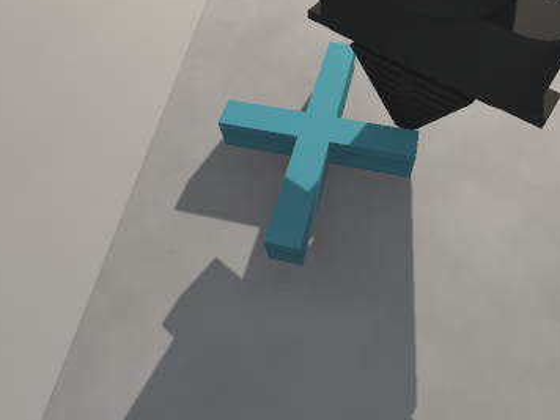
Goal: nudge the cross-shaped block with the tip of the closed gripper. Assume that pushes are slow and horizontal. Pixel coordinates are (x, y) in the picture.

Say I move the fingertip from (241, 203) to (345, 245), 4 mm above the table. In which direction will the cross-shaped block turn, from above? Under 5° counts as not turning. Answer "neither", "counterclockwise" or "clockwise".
counterclockwise
